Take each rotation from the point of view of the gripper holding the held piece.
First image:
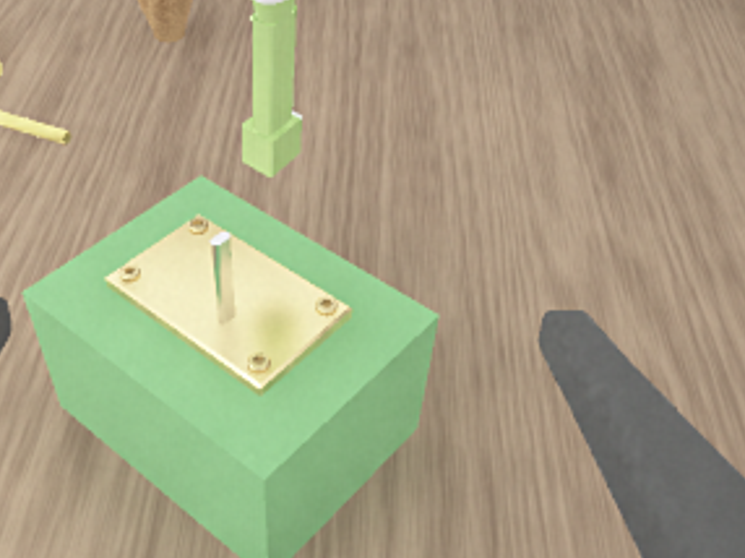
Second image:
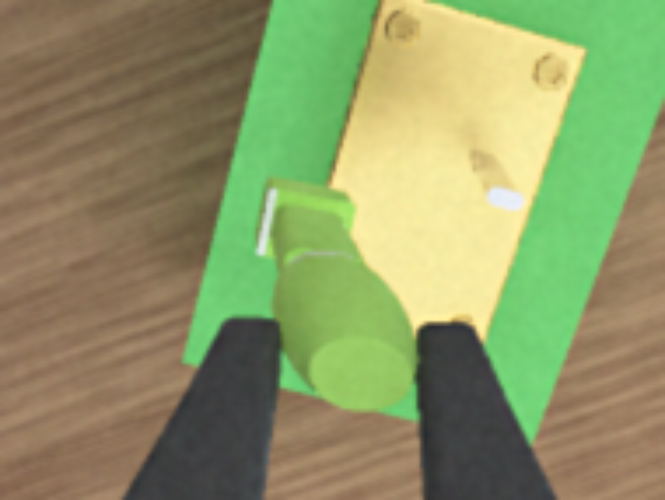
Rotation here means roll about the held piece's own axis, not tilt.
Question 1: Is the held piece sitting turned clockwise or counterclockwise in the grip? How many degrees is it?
Clockwise, 11.3°
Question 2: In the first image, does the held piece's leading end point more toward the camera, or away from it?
Away
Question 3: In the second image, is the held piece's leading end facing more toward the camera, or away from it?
Away
